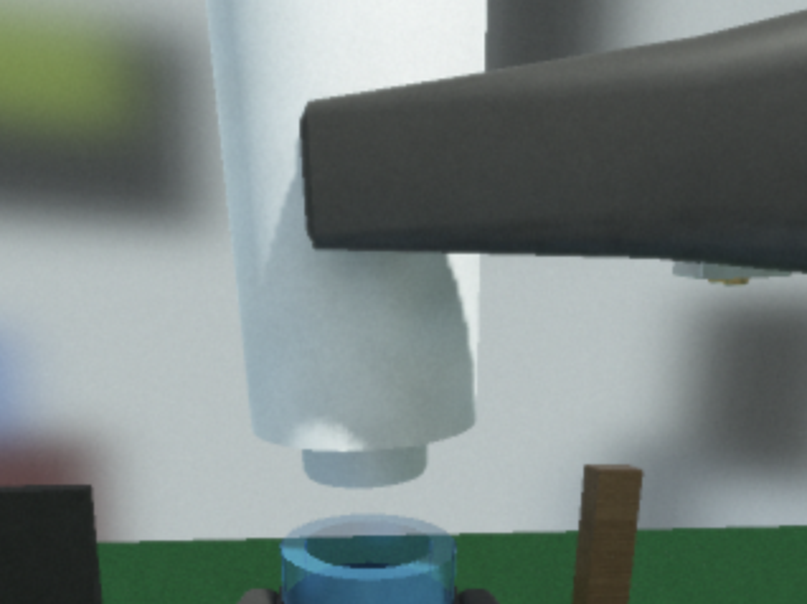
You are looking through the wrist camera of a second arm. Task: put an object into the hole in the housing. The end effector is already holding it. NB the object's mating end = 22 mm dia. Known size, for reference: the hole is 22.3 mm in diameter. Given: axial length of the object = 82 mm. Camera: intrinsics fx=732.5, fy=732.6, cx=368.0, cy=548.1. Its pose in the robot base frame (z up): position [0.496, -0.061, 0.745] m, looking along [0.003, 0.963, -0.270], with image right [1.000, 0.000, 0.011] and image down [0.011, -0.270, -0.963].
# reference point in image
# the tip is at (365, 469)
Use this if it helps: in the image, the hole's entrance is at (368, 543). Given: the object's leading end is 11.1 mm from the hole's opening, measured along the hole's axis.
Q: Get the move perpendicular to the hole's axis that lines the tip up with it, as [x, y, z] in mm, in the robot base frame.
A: [0.5, -7.0, -0.8]
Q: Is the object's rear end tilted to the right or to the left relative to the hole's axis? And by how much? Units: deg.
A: Left, 2°
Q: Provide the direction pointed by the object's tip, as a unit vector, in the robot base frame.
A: [0.05, 0.13, -0.99]
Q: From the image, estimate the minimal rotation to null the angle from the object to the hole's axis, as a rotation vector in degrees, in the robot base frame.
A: [-1, 2, 0]
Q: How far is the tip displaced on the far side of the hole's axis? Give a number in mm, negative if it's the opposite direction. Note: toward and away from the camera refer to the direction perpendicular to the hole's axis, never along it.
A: 7.0
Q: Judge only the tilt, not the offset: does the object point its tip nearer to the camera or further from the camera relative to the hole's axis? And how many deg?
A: Further, 1°
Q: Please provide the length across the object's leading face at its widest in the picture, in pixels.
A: 118 px
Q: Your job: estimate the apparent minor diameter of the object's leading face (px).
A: 34 px
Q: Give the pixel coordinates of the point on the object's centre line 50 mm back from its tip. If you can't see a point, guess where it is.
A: (352, 149)
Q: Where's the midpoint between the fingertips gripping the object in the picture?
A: (327, 190)
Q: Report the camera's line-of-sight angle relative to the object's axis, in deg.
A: 73°
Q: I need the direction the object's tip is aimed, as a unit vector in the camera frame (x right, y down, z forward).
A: [0.04, 0.92, 0.39]
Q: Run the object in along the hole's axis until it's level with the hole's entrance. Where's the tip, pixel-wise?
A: (365, 528)
